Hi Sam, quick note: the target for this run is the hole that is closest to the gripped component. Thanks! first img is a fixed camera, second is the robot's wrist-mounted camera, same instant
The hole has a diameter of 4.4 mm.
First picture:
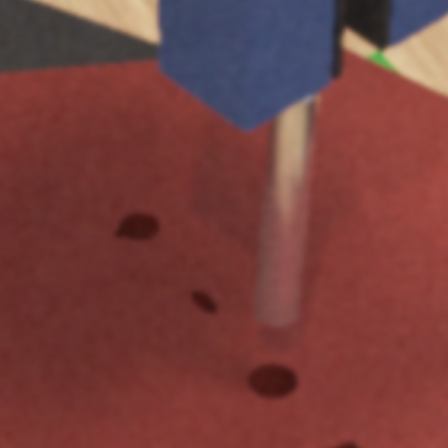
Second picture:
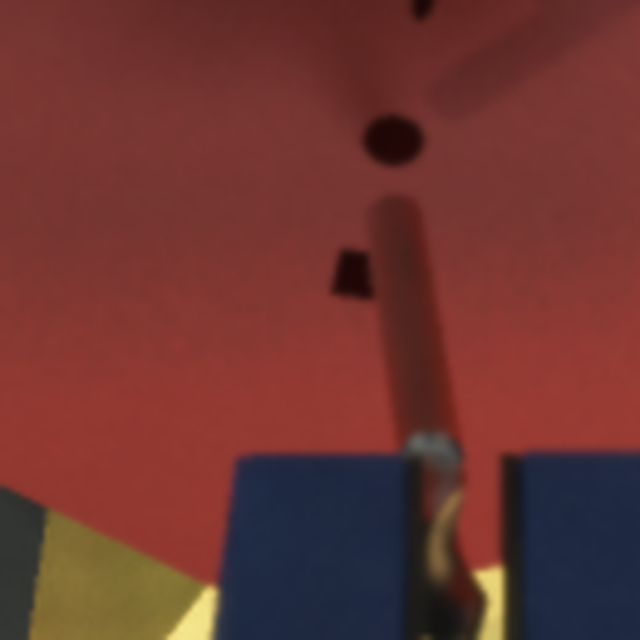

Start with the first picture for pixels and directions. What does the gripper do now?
Swing the gripped component's back end 3° left and 6° towards the camera, pivoting on its leading end. Then slide it straight in.
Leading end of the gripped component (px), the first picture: [275, 315]
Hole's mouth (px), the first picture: [273, 381]
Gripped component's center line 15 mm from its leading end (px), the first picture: [288, 173]
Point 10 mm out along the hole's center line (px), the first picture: [275, 297]
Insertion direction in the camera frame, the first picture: [-0.06, 0.80, 0.60]
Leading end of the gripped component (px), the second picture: [392, 214]
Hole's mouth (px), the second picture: [393, 140]
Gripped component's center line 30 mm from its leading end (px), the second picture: [443, 536]
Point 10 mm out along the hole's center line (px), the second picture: [392, 235]
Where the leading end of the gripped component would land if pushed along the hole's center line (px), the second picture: [393, 141]
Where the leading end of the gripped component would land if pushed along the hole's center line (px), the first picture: [273, 381]
